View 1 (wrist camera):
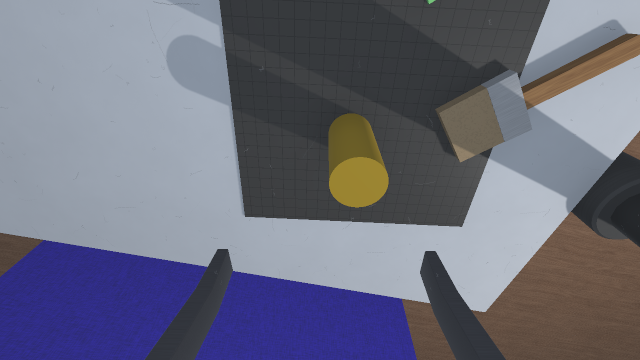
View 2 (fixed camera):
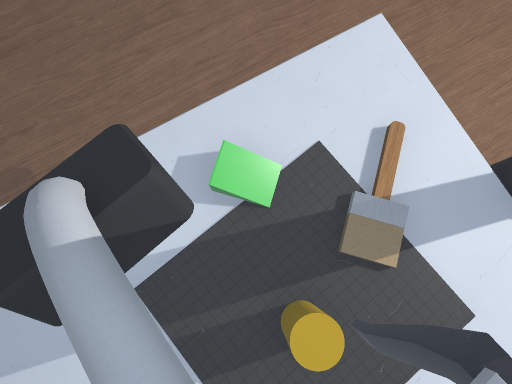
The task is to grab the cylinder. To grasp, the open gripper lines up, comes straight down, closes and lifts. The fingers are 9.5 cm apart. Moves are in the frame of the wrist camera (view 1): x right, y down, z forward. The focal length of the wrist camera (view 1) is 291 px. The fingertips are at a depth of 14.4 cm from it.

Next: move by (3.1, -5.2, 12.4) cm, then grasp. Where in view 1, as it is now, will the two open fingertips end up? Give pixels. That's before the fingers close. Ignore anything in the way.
(304, 166) and (408, 167)

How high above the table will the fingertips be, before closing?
5.0 cm

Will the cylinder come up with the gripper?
Yes.

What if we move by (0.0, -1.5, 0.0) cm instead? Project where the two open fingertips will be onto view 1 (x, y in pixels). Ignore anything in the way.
(230, 229) and (422, 231)

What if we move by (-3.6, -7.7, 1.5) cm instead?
(174, 112) and (346, 112)

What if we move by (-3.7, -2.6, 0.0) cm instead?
(157, 208) and (347, 209)

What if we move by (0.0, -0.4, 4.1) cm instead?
(249, 236) and (398, 237)

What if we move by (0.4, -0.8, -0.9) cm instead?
(233, 248) and (438, 250)

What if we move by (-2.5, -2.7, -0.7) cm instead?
(174, 206) and (375, 208)

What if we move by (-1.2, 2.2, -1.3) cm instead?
(195, 316) and (405, 320)

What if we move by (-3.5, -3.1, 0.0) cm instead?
(160, 198) and (351, 199)
